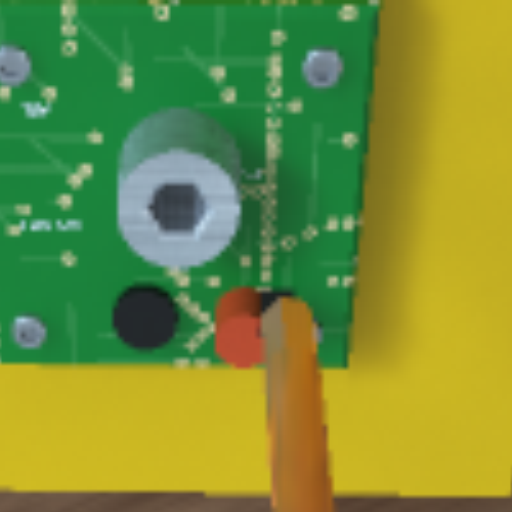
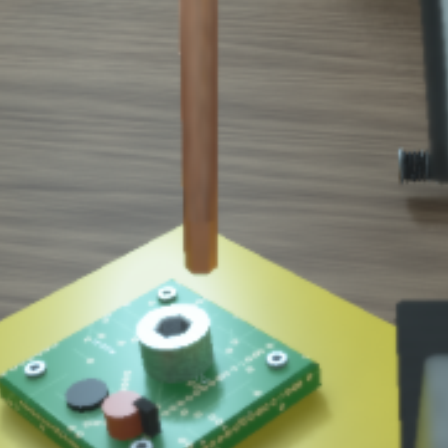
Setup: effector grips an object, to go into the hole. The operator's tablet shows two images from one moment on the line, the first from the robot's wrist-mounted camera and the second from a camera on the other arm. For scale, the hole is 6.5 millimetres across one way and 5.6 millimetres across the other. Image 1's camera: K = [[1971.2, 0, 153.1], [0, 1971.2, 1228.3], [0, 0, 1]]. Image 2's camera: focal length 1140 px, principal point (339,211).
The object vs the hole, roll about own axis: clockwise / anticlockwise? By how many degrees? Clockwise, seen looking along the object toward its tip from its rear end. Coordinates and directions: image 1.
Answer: Clockwise, 12 degrees

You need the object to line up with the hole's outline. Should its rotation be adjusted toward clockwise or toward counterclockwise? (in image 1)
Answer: It should be adjusted toward counterclockwise.

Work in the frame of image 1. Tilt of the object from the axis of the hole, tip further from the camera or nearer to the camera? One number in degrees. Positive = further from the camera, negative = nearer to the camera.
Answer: 7

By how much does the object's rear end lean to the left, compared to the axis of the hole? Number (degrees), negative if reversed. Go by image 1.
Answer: -2

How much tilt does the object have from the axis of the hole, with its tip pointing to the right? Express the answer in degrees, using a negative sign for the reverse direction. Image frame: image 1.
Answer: -2
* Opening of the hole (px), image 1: (178,211)
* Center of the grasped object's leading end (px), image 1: (287,320)
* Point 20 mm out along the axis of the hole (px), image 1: (173,330)
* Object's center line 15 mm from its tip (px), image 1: (294,401)
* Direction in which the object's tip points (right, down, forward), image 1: [0.00, -0.80, 0.60]
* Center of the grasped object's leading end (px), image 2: (201,268)
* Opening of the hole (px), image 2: (173,325)
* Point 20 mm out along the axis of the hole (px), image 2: (157,232)
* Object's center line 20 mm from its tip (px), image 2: (199,159)
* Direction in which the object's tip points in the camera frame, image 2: [-0.05, 0.89, 0.46]
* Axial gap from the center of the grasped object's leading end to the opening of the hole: 17.7 mm
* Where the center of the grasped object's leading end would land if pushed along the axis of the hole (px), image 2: (213,352)
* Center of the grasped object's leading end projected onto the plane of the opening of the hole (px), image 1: (286,215)

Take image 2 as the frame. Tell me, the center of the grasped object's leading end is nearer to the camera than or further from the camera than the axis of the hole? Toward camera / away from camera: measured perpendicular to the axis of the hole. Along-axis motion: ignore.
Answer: Nearer

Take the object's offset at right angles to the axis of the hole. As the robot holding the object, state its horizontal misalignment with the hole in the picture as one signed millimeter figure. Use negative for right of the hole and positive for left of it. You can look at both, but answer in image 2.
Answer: -6.3 mm

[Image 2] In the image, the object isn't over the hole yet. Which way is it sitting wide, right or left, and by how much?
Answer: Right, 6.3 mm
